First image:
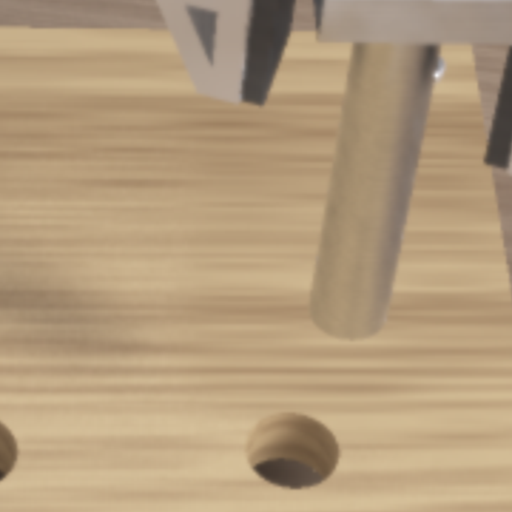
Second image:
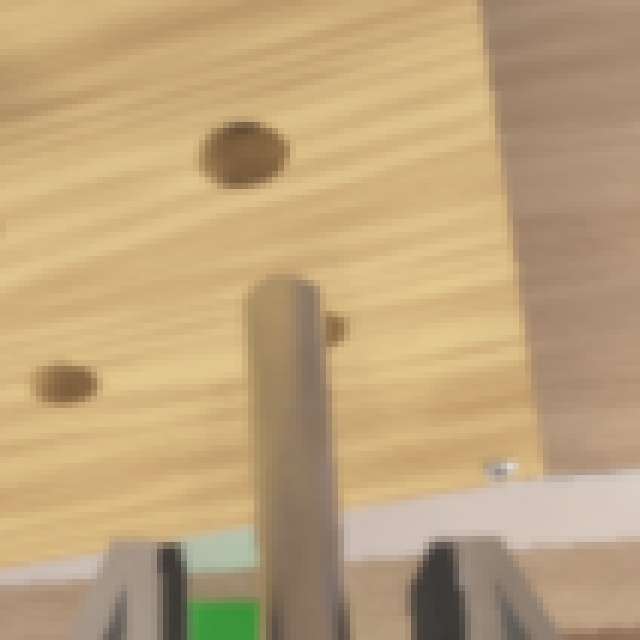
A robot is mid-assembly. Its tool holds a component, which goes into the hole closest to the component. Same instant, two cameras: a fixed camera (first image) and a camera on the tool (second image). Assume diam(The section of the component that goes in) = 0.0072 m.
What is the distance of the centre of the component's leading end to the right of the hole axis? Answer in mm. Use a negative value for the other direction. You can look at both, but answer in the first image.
2.8

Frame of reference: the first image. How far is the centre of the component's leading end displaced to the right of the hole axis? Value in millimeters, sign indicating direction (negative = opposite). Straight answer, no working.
2.8

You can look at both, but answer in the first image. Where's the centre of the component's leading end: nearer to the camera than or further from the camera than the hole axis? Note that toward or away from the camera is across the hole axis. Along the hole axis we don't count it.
Further
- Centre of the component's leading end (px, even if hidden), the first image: (347, 313)
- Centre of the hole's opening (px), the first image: (292, 450)
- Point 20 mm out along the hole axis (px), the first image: (315, 315)
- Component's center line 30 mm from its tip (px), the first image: (389, 83)
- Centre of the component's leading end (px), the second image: (282, 296)
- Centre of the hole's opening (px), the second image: (242, 156)
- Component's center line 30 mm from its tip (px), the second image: (303, 607)
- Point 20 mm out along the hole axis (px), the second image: (252, 332)
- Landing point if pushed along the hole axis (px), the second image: (270, 135)
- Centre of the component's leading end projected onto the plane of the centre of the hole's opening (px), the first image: (324, 435)
